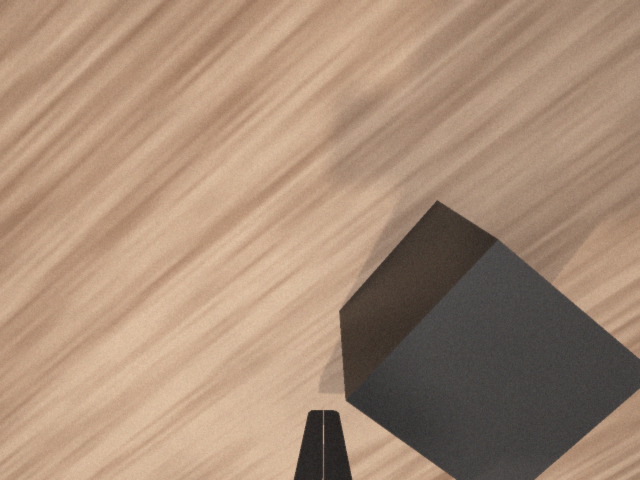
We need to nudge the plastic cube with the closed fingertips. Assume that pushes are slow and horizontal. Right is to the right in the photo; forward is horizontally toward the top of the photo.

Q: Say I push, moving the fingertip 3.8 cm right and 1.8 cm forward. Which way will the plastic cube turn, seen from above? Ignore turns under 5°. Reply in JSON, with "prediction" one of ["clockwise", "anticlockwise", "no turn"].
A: {"prediction": "anticlockwise"}

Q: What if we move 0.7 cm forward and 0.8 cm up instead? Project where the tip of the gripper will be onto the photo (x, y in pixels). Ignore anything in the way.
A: (323, 409)

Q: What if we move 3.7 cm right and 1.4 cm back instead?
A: (439, 453)
